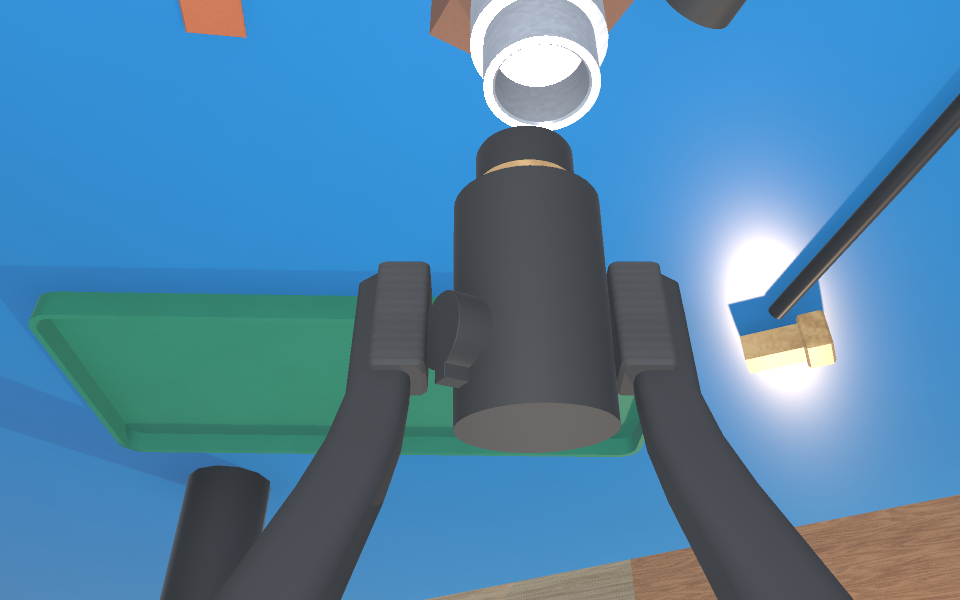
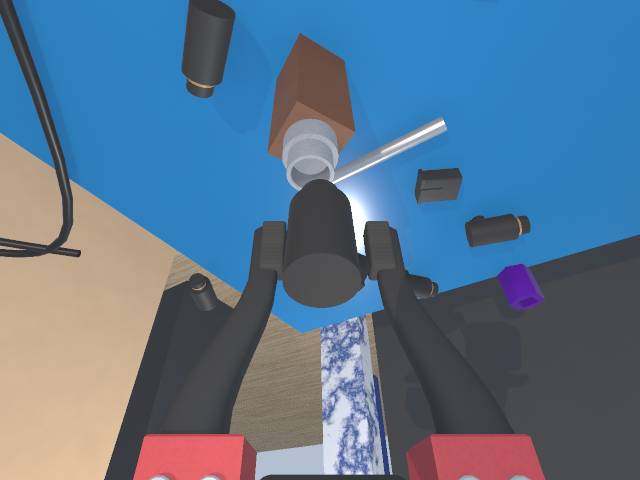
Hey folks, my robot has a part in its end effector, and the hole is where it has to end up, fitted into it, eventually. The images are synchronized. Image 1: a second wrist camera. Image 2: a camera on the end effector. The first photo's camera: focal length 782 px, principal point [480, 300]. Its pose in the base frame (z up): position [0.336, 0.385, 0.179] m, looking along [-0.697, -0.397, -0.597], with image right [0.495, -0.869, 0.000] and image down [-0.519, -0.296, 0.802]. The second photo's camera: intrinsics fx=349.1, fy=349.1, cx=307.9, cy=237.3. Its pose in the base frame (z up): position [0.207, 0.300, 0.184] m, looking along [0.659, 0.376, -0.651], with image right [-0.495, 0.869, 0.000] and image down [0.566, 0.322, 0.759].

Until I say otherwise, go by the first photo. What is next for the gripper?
Swing the part's tail end 10° towards the camera, pivoting on its tip. Move the part 3.2 mm right and 1.3 mm towards the camera. Then guide it straight in.
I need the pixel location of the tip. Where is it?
[523, 155]
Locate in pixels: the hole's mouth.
[542, 86]
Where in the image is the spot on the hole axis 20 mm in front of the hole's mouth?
[549, 183]
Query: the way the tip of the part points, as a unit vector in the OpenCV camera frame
[-0.01, -0.89, 0.45]
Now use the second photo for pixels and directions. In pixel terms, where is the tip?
[319, 195]
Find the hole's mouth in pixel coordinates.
[310, 174]
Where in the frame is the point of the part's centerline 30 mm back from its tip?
[321, 256]
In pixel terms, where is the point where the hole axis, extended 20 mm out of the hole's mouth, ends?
[310, 214]
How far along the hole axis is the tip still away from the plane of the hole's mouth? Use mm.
12.8 mm
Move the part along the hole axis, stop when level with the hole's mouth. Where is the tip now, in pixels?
[318, 171]
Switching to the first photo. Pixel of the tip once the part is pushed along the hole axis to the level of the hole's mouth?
[520, 95]
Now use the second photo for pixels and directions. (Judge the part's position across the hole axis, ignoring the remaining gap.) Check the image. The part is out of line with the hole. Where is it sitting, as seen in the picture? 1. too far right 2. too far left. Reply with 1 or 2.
1
